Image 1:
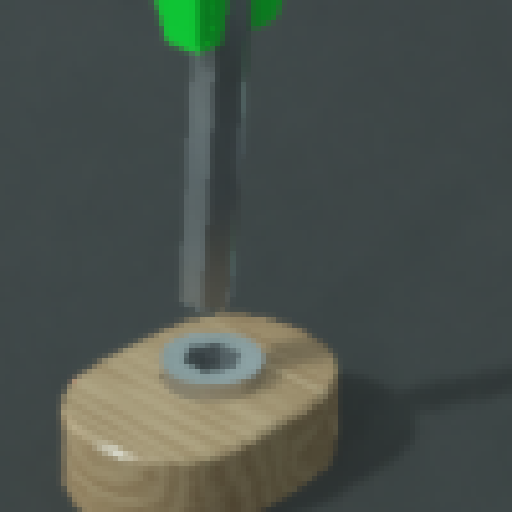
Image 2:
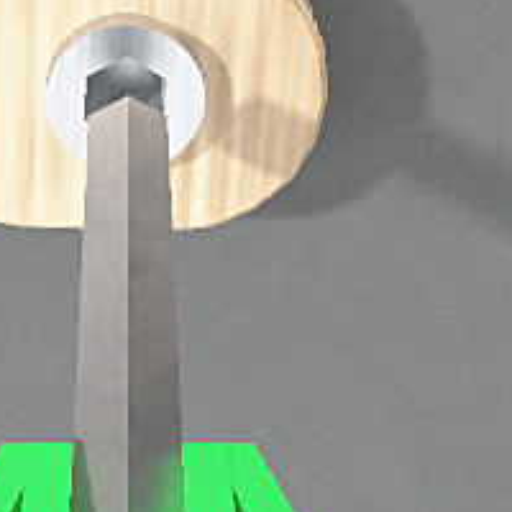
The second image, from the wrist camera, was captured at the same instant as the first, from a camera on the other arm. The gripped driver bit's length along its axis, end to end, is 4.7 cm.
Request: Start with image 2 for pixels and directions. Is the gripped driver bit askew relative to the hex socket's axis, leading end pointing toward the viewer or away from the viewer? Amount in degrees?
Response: Toward, 4°
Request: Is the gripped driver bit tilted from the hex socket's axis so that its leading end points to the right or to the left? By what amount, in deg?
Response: Right, 1°
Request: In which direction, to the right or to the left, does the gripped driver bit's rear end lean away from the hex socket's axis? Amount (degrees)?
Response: Left, 1°
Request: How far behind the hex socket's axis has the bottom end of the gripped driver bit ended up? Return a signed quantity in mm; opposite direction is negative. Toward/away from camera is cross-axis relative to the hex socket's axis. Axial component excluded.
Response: -0.9
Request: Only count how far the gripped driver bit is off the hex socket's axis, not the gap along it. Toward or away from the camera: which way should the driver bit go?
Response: Away from the camera
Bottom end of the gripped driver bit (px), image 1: (206, 299)
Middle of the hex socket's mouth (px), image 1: (211, 357)
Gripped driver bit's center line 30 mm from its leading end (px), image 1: (219, 59)
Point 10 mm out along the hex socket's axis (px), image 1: (212, 280)
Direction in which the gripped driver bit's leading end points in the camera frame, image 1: [-0.02, 0.87, 0.49]
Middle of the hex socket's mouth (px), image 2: (125, 99)
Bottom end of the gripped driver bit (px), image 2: (127, 132)
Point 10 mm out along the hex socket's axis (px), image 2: (127, 162)
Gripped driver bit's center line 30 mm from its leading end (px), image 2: (127, 429)
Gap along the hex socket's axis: 7.3 mm
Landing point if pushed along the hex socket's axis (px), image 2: (126, 88)
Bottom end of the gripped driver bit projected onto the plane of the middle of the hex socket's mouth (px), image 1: (206, 354)
